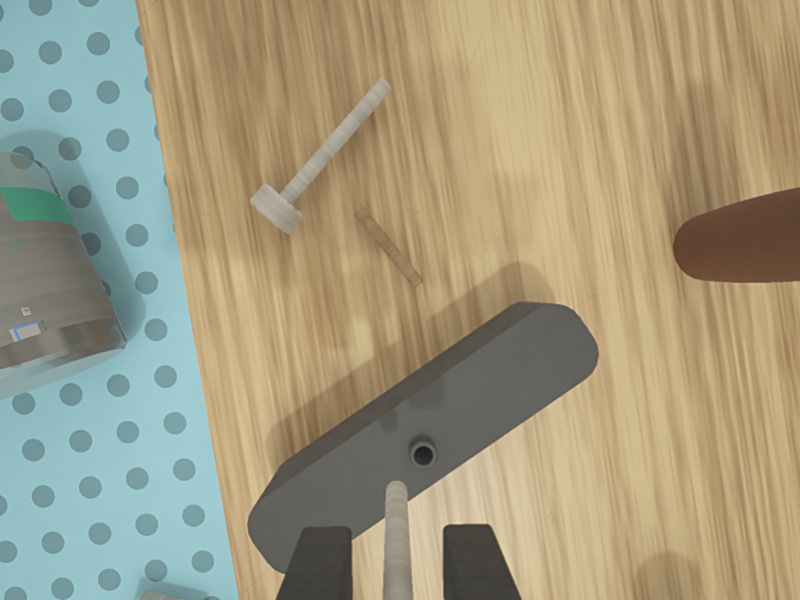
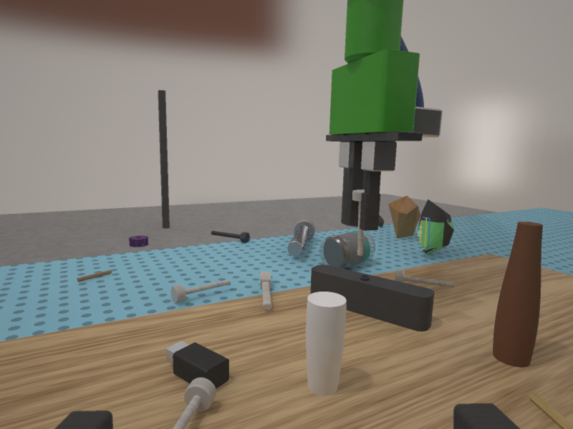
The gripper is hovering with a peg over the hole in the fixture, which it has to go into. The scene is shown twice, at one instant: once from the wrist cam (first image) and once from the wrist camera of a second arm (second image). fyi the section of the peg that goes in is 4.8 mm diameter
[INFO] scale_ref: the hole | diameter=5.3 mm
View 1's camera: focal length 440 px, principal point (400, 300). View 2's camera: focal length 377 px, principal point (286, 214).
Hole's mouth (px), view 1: (423, 455)
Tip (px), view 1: (396, 490)
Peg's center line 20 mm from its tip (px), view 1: (397, 545)
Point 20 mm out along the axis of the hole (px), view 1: (429, 489)
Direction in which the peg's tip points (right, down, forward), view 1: [-0.01, -0.06, 1.00]
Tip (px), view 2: (360, 254)
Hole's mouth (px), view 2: (364, 276)
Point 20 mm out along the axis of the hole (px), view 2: (366, 254)
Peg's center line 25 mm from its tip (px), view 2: (360, 226)
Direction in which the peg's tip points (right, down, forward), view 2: [0.01, 0.98, 0.19]
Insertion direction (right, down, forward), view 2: [-0.03, 0.98, 0.18]
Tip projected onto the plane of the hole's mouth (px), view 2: (359, 273)
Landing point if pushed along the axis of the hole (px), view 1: (396, 461)
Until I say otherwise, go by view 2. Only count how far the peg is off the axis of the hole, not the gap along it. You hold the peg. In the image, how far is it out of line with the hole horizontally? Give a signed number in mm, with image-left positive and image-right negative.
+5 mm
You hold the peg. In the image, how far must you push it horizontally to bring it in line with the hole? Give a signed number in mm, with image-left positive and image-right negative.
-5 mm
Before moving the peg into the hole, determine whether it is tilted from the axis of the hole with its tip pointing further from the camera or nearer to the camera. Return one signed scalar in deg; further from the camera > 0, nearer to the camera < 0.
+1
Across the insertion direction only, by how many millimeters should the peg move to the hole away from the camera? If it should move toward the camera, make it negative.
-5 mm
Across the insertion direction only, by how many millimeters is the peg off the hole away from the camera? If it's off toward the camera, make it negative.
+5 mm
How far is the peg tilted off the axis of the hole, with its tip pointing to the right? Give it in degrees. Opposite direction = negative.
+2
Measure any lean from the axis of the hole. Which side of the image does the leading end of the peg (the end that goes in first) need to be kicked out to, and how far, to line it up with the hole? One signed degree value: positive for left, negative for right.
2°
